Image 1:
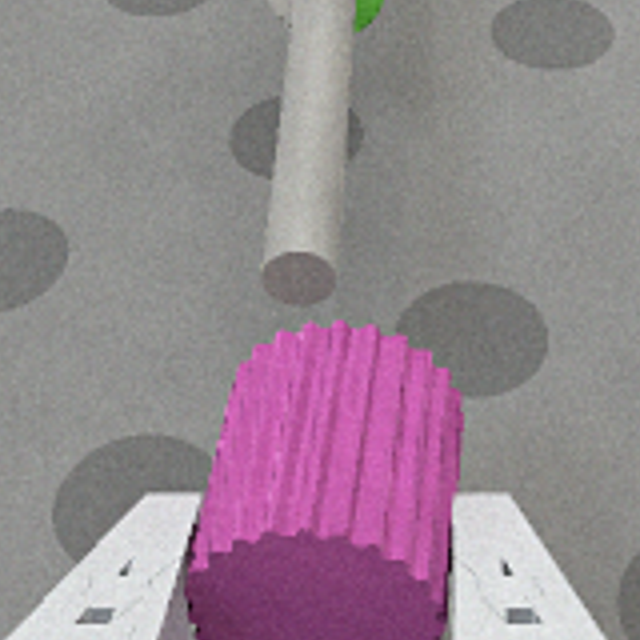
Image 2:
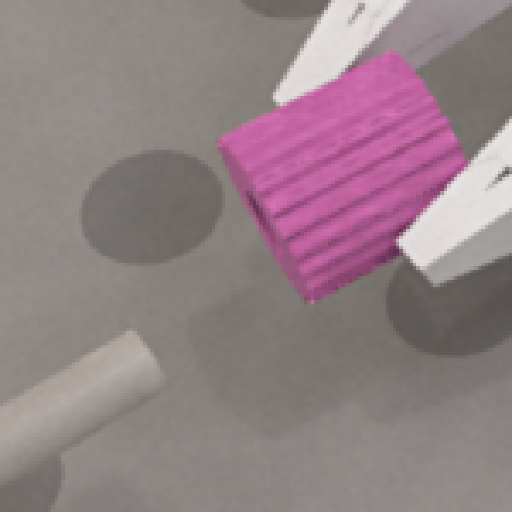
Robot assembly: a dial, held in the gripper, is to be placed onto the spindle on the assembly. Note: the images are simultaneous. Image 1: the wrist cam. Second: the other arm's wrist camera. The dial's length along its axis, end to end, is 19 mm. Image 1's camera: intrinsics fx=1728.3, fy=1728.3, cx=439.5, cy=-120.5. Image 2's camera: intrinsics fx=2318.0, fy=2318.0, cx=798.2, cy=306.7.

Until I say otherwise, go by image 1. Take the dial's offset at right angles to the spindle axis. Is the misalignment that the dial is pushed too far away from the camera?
No
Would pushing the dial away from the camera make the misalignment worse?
No
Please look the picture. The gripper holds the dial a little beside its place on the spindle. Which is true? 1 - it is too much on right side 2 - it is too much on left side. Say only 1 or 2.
1
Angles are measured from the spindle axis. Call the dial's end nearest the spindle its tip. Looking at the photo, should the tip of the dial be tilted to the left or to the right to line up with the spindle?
To the left.
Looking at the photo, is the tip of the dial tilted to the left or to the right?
To the right.
